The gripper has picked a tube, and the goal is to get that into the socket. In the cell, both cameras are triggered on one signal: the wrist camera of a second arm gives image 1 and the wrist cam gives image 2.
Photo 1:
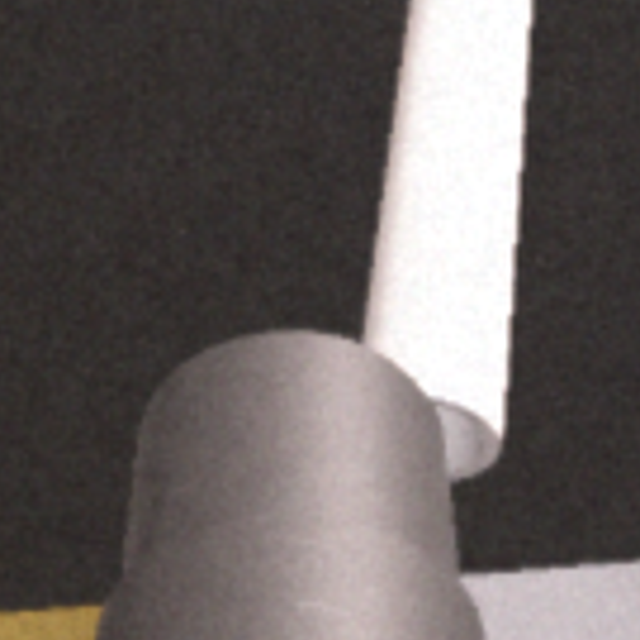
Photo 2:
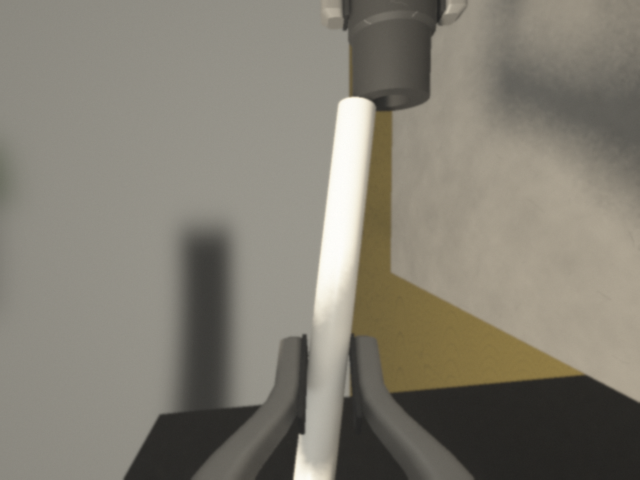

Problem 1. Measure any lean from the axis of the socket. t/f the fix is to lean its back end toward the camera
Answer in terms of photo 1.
false
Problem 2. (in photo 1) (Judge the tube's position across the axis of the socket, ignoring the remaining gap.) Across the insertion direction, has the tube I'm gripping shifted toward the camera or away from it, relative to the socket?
It has shifted away from the camera.
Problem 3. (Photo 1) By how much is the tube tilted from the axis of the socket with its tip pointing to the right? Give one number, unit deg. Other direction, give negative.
-9
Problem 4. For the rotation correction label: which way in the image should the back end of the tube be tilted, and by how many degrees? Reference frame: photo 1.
Left, 9°
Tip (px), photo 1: (424, 439)
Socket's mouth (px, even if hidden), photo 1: (291, 448)
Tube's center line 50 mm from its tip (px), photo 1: (463, 66)
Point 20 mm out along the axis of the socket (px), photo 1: (292, 305)
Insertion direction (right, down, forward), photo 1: [-0.01, 0.60, -0.80]
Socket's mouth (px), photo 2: (390, 101)
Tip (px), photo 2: (357, 107)
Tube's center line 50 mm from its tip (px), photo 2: (341, 243)
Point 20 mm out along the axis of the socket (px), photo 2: (390, 157)
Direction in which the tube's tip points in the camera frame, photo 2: [0.12, -0.99, 0.07]
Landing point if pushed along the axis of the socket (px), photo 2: (357, 102)
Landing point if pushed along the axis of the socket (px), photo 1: (425, 453)
